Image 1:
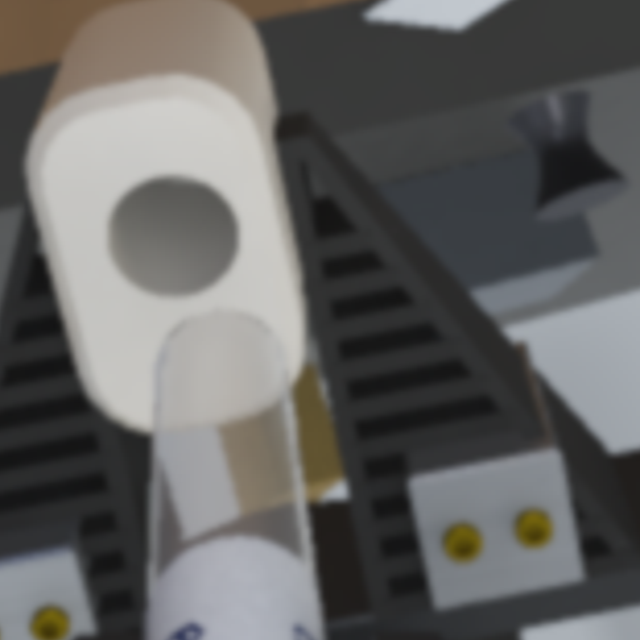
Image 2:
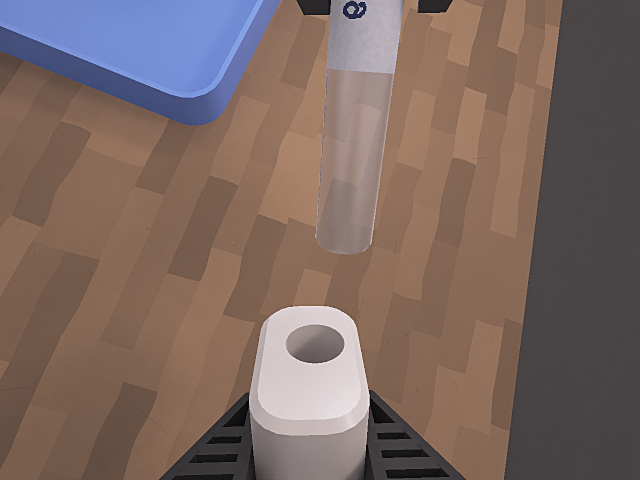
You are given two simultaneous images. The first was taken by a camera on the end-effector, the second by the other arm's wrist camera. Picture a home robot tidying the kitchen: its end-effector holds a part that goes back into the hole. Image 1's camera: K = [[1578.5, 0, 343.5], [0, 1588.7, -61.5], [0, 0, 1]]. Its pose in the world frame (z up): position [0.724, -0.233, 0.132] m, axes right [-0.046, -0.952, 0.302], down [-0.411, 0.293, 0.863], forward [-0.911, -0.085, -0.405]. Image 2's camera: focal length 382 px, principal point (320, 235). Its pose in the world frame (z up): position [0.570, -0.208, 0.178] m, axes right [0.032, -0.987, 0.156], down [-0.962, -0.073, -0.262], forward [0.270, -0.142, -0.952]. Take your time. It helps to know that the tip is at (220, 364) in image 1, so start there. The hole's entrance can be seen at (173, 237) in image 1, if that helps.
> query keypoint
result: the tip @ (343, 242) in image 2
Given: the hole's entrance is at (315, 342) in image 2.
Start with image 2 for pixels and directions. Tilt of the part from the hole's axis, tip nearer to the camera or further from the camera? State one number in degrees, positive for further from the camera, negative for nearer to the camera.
0.5
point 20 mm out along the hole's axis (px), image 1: (158, 337)
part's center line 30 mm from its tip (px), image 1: (233, 598)
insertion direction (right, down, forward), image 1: [-0.04, -0.26, 0.97]
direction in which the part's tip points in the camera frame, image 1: [-0.10, -0.25, 0.96]
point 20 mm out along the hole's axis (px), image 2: (315, 264)
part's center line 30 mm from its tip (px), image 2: (359, 80)
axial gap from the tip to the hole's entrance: 25.2 mm
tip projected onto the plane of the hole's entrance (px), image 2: (339, 344)
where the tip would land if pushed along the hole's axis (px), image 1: (229, 233)

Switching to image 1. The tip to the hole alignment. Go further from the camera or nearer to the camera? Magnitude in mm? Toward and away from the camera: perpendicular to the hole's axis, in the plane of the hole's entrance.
further, 0.9 mm

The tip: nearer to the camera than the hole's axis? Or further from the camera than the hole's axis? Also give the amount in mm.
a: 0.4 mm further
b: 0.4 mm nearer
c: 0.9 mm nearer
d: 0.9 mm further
c

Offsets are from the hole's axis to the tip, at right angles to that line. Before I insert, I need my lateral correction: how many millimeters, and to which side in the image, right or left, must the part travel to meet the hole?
5.5 mm, left

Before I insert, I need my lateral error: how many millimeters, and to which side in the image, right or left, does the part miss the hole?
5.5 mm, right
